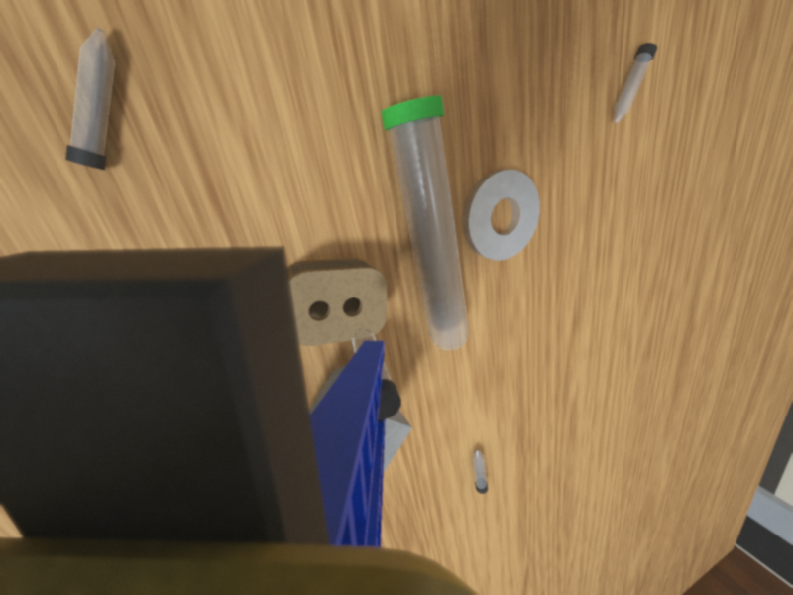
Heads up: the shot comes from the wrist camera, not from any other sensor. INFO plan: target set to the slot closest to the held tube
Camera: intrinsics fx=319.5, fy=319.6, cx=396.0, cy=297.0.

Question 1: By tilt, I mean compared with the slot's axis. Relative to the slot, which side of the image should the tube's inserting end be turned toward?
Left

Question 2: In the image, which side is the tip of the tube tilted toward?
Right

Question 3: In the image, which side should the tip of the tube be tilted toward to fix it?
Left

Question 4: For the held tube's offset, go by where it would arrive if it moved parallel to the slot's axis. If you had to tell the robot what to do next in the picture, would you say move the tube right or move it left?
I'd say move it right.

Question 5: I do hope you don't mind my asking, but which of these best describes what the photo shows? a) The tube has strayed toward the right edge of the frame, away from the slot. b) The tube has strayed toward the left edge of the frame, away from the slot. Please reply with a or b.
b

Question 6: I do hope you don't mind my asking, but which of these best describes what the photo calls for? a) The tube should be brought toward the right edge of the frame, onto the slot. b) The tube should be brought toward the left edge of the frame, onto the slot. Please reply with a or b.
a

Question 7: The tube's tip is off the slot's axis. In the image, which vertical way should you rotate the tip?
Down
